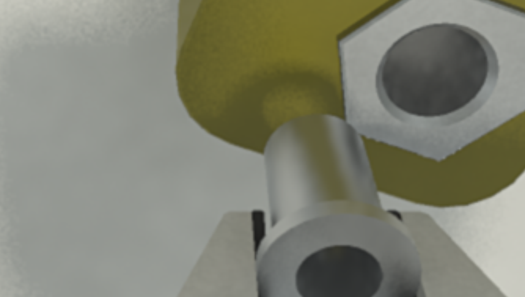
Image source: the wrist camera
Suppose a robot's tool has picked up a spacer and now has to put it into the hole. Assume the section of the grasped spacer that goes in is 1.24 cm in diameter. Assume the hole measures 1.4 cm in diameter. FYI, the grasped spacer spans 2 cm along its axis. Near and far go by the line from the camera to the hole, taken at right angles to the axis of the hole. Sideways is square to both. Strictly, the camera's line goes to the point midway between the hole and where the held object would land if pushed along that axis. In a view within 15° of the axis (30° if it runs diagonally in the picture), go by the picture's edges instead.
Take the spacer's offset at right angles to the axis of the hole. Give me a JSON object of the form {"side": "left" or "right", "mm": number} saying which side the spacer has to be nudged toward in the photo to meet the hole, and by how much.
{"side": "right", "mm": 17.8}
